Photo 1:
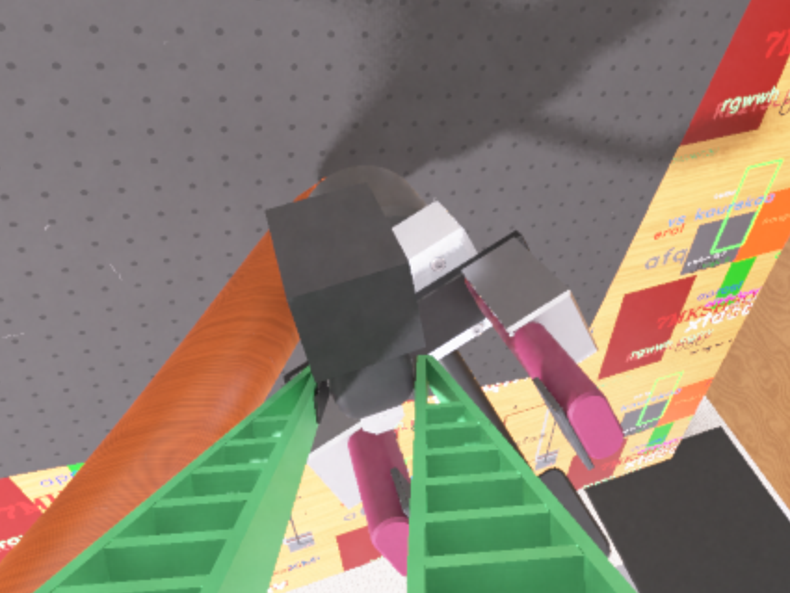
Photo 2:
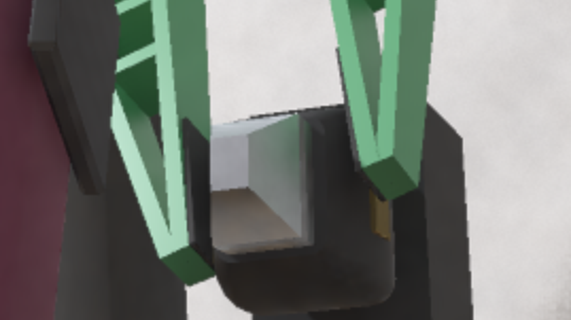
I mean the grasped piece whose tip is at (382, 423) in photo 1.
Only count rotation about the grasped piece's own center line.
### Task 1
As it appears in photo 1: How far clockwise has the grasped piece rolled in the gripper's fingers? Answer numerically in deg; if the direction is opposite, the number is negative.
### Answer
-16
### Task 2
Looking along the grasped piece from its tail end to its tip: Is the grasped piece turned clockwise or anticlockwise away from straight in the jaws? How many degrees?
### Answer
Anticlockwise, 16 degrees
